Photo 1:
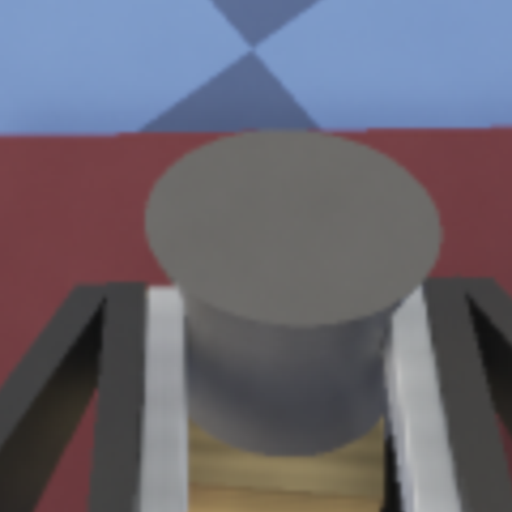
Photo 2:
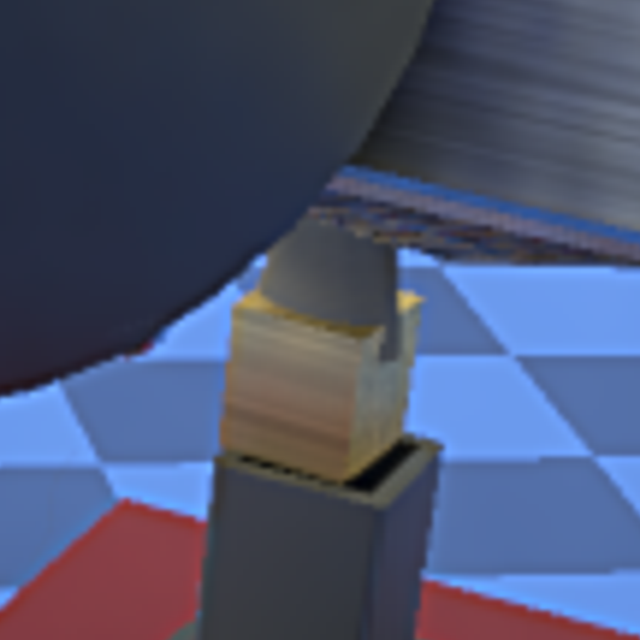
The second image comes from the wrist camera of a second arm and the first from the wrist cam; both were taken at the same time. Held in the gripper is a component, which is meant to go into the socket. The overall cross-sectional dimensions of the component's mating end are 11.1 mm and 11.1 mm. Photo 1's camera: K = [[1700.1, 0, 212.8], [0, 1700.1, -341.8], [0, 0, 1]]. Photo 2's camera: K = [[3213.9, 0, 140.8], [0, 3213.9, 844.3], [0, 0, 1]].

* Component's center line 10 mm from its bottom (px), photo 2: (325, 327)
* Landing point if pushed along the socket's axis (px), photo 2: (311, 446)
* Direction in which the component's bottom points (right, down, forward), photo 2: [-0.08, 0.85, 0.52]
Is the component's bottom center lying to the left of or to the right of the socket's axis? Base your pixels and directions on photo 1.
Left
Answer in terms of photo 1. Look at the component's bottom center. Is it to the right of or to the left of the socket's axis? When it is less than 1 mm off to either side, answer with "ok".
Left
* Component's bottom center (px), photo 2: (311, 444)
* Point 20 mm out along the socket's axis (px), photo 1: (318, 329)
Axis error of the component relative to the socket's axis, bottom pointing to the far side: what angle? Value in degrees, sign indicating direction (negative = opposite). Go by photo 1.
+1
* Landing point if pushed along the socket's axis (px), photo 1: (276, 443)
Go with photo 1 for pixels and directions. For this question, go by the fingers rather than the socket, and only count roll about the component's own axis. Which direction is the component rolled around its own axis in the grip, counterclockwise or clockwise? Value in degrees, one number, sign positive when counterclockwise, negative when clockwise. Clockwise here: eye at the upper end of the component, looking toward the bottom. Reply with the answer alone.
-5
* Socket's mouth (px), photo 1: (305, 445)
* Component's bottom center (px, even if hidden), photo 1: (276, 442)
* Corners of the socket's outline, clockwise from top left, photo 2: (237, 460), (289, 411), (420, 444), (372, 495)
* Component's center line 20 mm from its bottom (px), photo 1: (284, 330)
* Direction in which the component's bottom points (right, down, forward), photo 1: [0.01, 0.64, 0.77]
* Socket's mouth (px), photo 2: (330, 452)
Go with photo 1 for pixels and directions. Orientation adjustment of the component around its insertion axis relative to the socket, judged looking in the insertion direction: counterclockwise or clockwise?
counterclockwise
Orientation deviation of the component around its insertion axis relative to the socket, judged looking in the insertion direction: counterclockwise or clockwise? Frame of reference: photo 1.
clockwise
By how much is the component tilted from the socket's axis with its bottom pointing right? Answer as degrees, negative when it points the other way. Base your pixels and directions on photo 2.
0
